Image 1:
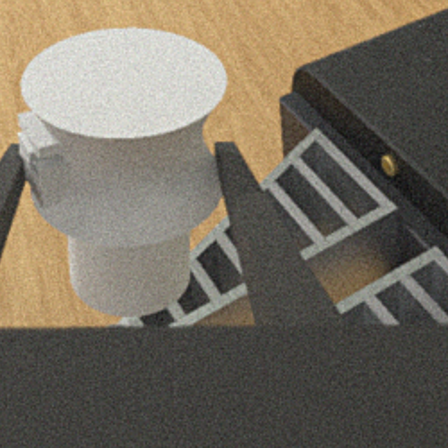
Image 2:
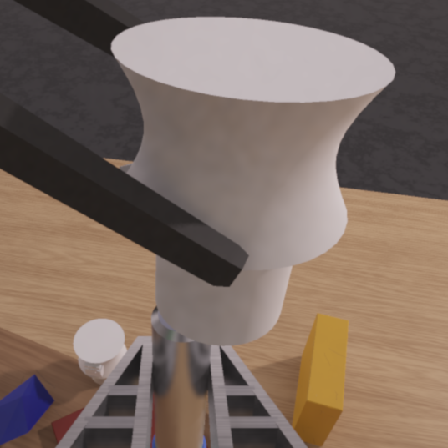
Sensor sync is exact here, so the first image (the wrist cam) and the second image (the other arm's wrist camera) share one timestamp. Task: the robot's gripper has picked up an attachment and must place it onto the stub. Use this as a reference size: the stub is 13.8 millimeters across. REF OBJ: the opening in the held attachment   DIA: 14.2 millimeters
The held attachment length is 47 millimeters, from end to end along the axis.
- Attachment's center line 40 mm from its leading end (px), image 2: (244, 97)
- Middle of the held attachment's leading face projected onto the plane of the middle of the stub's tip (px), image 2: (214, 335)

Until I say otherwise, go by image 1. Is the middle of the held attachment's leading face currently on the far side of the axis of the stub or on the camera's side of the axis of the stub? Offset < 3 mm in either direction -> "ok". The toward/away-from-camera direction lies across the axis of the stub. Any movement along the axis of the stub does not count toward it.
Far side

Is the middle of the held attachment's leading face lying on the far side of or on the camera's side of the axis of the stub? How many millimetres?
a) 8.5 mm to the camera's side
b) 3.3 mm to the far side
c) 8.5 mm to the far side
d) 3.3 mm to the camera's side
c
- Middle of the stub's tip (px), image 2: (182, 313)
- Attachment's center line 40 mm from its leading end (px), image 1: (124, 108)
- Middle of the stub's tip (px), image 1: (115, 344)
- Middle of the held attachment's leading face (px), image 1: (130, 272)

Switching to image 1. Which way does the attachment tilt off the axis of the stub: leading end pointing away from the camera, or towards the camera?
Towards

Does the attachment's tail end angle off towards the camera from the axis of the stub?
No
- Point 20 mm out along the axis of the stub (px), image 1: (114, 271)
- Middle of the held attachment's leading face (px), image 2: (218, 297)
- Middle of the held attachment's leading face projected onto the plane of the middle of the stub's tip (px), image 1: (130, 312)
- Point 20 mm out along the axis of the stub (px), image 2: (184, 241)

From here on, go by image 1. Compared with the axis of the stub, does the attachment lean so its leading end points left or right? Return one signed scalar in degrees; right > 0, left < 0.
1
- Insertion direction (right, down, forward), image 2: [-0.03, 0.80, 0.60]

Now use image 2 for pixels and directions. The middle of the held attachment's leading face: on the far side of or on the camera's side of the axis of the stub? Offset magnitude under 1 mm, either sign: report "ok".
Camera's side

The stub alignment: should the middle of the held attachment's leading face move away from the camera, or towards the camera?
Away
